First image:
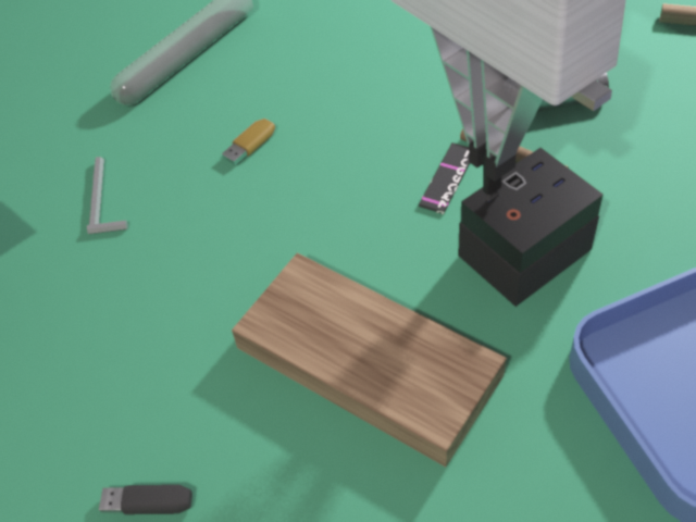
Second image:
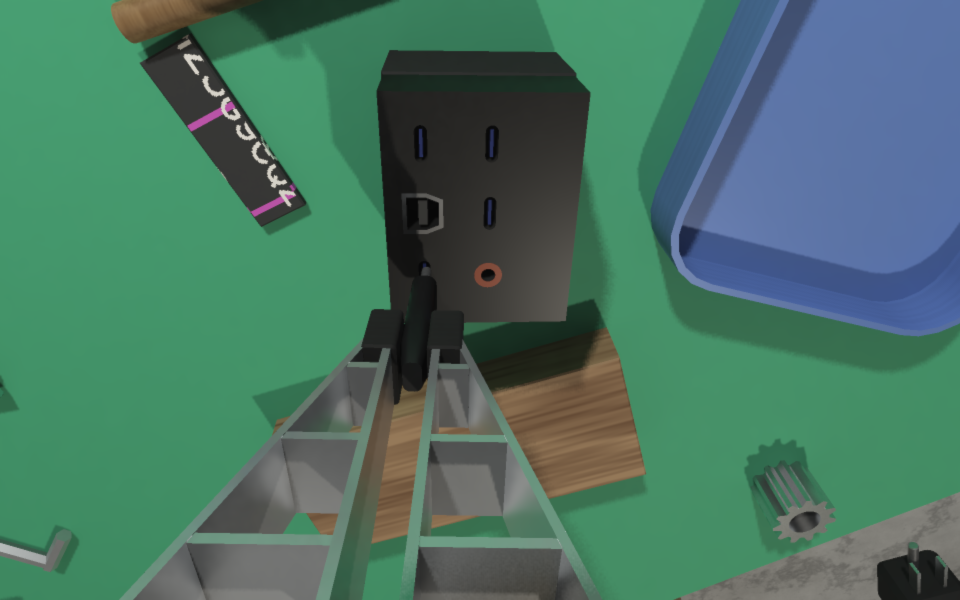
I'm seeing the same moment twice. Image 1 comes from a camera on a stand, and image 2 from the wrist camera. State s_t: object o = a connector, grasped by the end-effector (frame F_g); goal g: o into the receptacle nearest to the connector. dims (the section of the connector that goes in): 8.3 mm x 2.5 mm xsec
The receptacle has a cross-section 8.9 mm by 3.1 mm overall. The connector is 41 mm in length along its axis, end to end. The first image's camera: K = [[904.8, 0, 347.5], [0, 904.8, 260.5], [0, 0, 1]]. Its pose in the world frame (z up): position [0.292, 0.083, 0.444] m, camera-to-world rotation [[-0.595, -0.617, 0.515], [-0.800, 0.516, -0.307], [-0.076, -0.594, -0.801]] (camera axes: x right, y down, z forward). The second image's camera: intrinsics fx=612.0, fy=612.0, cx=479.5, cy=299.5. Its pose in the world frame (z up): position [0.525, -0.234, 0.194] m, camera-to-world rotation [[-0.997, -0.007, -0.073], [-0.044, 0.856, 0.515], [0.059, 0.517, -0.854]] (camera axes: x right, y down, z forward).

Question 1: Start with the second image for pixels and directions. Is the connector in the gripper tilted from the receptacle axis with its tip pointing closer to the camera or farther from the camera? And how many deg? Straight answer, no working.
0 degrees
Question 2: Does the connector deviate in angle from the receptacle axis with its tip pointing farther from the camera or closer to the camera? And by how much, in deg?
0 degrees
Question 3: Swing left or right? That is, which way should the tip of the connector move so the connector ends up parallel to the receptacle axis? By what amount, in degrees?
left, 3 degrees
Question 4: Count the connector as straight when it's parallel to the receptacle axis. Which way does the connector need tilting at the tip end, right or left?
Left
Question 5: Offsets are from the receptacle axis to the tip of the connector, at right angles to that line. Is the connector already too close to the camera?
No
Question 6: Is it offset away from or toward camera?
Away
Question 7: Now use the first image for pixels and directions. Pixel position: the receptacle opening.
[492, 197]
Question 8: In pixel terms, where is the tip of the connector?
[492, 197]
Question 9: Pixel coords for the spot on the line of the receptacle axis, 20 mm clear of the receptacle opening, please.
[494, 173]
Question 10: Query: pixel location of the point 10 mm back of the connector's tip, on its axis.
[492, 184]
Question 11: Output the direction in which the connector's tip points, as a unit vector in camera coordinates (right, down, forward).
[0.12, 0.63, 0.77]
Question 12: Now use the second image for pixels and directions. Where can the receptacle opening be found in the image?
[424, 275]
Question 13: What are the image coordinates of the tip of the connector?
[427, 280]
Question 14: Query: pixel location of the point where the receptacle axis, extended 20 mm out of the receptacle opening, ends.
[423, 316]
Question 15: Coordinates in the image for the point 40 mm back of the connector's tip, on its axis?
[412, 375]
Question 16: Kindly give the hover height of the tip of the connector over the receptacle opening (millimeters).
1 mm
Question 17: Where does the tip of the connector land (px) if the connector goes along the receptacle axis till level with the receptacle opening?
[427, 278]
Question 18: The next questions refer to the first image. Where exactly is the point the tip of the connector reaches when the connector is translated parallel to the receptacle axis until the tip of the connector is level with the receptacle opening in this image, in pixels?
[492, 198]
